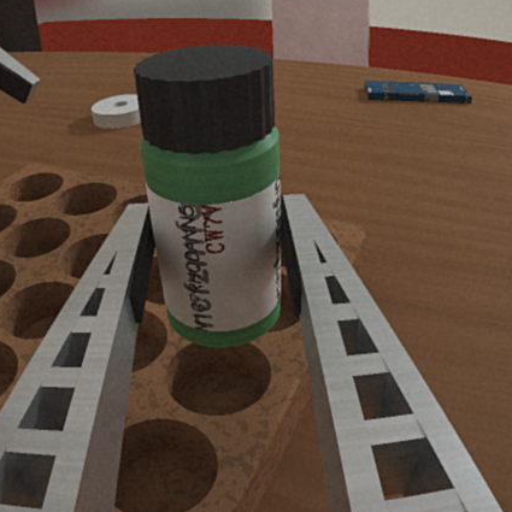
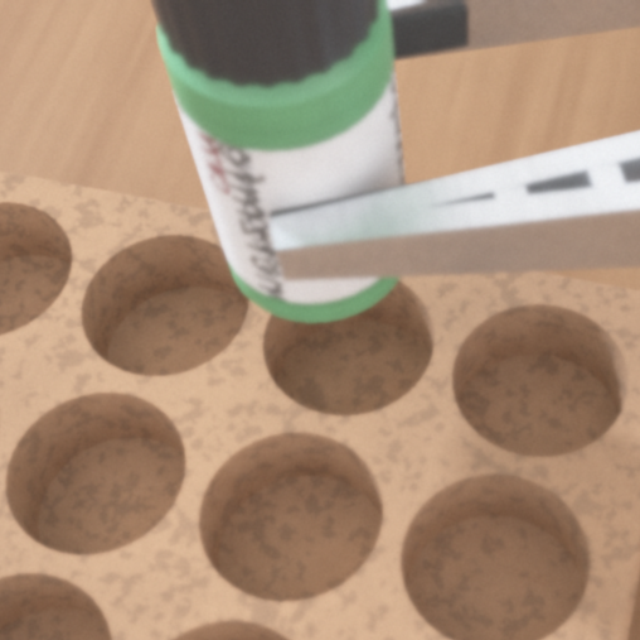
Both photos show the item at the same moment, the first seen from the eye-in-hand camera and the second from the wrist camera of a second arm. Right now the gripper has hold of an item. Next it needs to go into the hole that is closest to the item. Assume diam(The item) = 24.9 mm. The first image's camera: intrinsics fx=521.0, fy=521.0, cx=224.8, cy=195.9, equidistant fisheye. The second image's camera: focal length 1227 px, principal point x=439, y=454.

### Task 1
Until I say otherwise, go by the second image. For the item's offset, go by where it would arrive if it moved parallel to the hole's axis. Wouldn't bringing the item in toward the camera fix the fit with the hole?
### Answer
Yes

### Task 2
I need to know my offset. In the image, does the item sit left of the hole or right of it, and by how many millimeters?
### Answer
Left of it, 2 mm

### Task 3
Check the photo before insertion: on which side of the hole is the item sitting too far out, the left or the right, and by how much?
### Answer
The left, 2 mm

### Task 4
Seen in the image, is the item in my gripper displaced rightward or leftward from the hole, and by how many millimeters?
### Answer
Leftward, 2 mm
